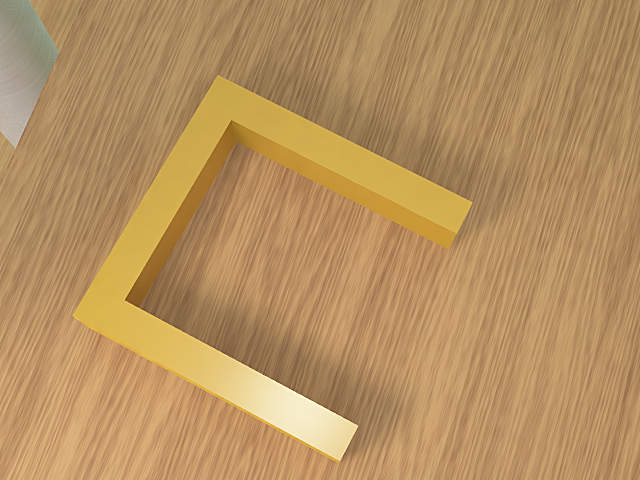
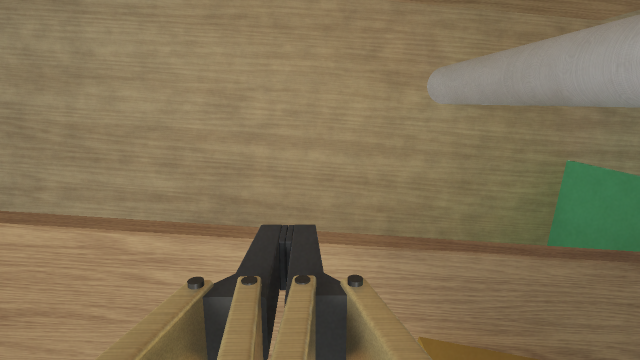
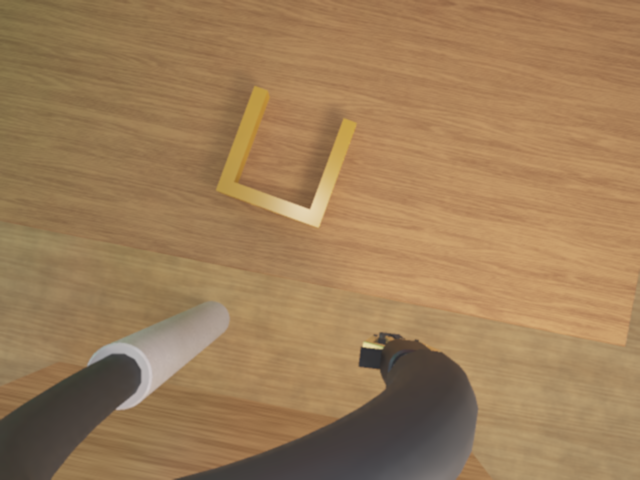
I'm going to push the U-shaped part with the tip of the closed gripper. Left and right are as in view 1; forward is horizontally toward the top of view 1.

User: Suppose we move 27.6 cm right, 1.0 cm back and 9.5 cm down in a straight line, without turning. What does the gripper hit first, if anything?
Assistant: The U-shaped part
